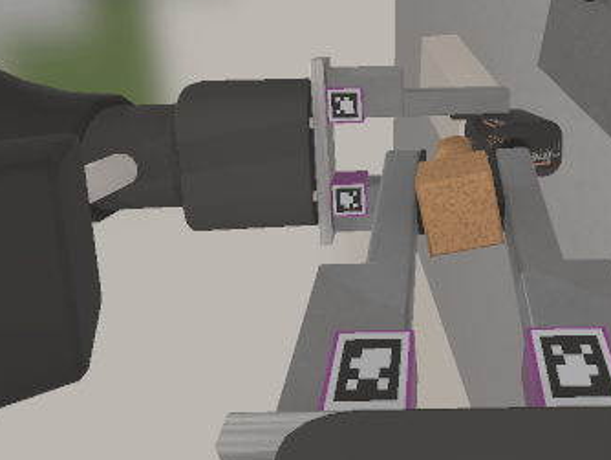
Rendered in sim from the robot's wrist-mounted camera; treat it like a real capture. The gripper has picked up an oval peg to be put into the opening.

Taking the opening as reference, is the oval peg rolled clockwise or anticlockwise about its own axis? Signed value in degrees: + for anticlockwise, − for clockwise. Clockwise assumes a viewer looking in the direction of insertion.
9.9
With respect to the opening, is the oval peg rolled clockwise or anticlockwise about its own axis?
Anticlockwise
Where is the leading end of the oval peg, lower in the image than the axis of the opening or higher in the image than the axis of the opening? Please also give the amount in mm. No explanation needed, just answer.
Higher, 4.5 mm
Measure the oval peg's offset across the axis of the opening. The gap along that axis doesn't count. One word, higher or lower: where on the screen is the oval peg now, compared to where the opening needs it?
higher
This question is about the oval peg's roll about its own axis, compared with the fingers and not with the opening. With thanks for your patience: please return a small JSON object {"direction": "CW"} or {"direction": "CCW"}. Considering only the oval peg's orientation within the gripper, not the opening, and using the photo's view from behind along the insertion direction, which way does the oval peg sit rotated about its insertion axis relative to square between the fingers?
{"direction": "CCW"}
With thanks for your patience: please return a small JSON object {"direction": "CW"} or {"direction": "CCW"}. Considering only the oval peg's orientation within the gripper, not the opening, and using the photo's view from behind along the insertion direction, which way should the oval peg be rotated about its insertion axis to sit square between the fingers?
{"direction": "CW"}
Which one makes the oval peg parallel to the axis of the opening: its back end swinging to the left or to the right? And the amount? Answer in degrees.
Right, 16.5 degrees
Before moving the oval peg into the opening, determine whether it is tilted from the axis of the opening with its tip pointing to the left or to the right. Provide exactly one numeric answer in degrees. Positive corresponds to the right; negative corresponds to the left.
16.5
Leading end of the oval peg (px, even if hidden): (453, 144)
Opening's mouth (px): (515, 148)
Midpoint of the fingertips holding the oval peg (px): (457, 163)
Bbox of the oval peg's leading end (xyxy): [438, 137, 468, 152]
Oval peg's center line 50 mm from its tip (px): (457, 185)
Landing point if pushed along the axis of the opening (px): (451, 143)
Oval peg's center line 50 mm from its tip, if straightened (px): (500, 183)
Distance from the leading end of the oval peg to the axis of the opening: 31.3 mm
